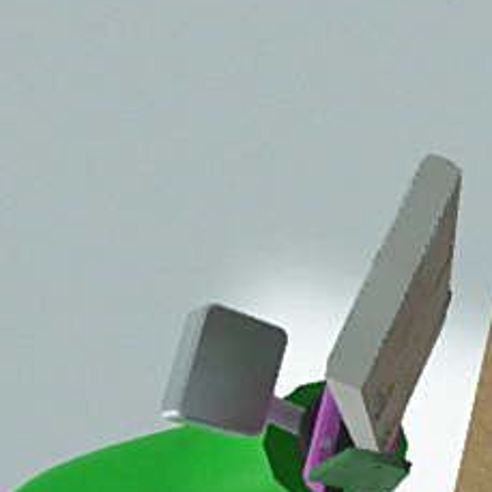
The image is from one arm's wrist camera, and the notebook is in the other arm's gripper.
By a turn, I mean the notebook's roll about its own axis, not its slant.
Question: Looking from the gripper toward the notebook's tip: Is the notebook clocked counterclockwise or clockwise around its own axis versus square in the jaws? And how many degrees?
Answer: counterclockwise, 10°
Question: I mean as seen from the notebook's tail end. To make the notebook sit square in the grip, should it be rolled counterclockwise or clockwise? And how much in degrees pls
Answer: clockwise, 10°
